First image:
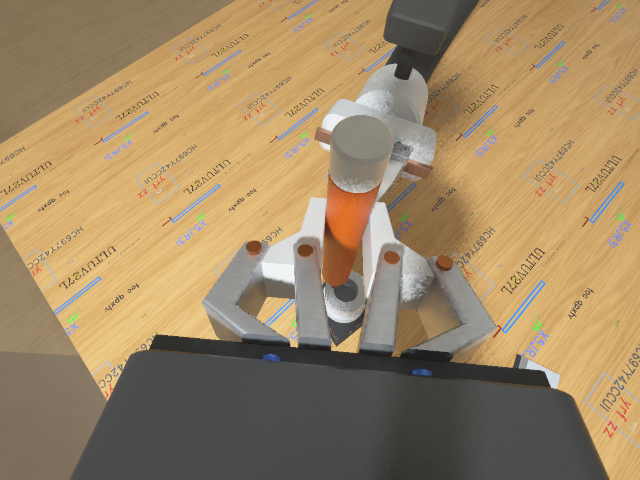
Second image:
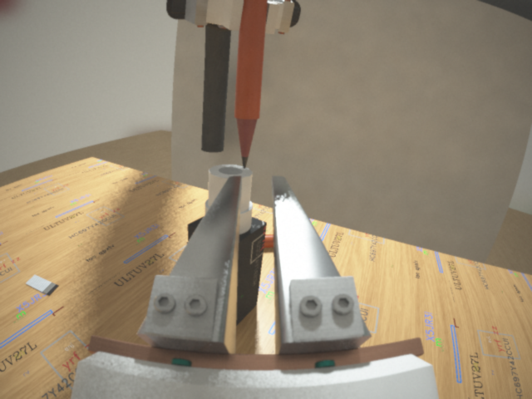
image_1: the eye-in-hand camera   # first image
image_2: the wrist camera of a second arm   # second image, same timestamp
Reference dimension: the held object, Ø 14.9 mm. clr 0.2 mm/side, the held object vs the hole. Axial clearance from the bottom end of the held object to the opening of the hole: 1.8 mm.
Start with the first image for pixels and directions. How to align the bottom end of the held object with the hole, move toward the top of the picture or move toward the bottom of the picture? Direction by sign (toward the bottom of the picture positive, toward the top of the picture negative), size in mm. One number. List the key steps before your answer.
Bottom at (332, 287), hole at (346, 290)
Gap along the axis ≈ 1.8 mm
Pushed straight in, it lands at (332, 287)
Its miss has a component of 2.3 px toward the top of the picture
Scale that way ≈ 1.56 px/mm
Offset = 2.3 / 1.56 = 1.5 mm
Final answer: 1.5
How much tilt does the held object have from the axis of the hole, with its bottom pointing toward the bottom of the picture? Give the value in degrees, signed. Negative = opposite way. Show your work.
Bottom at (332, 287)
50 mm back along its center line: (337, 261)
If it were straight, that would be at (334, 263)
The difference has a component of 1.6 px toward the top of the picture
At about 1.97 px/mm, that's 1.6 / 1.97 = 0.8 mm
Its rear end leans asin(0.8 / 50) = 1° that way, so its bottom points toward the bottom of the picture
Final answer: 1
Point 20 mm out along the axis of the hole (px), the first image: (347, 282)
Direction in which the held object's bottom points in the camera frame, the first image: [0.01, 0.41, 0.91]
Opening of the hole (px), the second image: (230, 170)
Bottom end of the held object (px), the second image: (244, 168)
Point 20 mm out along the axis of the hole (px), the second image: (232, 138)
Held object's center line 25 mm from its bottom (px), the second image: (246, 128)
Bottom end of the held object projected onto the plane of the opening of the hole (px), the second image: (244, 170)
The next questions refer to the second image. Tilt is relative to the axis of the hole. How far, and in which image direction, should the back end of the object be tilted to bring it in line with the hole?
2° to the right
